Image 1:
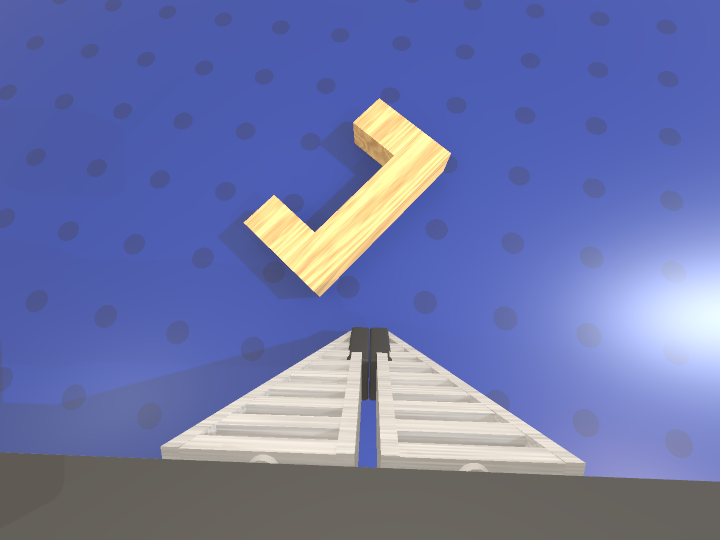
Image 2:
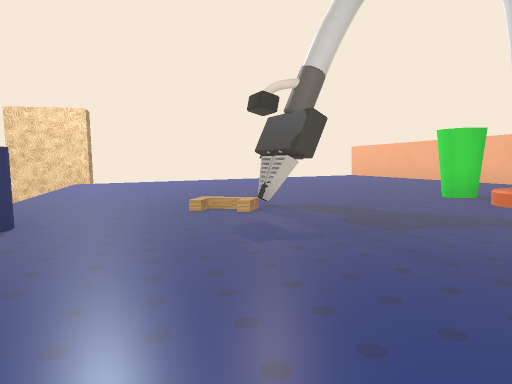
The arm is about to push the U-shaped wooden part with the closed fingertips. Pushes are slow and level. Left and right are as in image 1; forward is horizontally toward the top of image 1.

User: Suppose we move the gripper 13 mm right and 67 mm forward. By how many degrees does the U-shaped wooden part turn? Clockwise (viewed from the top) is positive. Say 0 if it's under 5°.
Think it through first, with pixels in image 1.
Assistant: The push goes from (369, 344) to (396, 189).
In image 1, it goes mostly up.
The center of mass is at (357, 201).
The push's line passes right of the center of mass.
Pushing up, right of the center of mass, turns it counterclockwise.
Answer: -10

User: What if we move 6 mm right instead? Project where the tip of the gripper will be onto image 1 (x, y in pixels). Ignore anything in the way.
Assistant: (385, 344)

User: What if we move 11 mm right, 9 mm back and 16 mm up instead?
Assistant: (403, 372)
